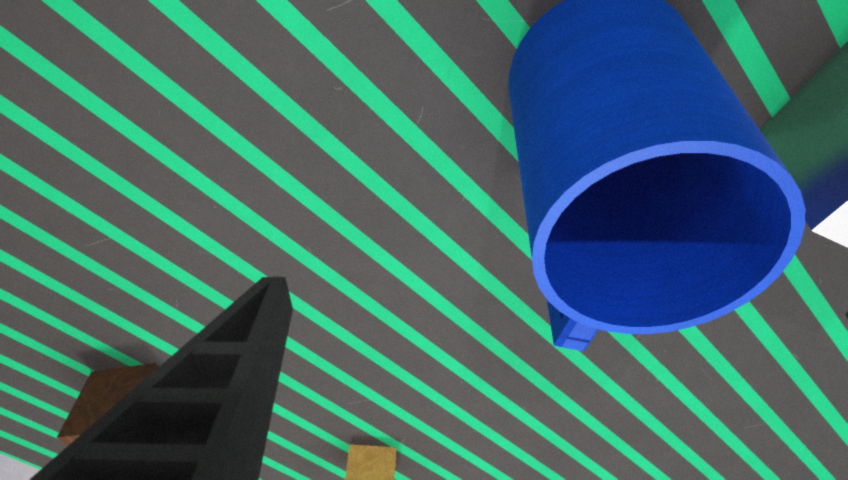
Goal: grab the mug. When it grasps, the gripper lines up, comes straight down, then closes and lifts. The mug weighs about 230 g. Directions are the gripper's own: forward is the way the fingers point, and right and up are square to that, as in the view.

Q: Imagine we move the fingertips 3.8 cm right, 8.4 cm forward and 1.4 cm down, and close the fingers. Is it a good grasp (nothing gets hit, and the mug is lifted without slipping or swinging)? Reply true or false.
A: false
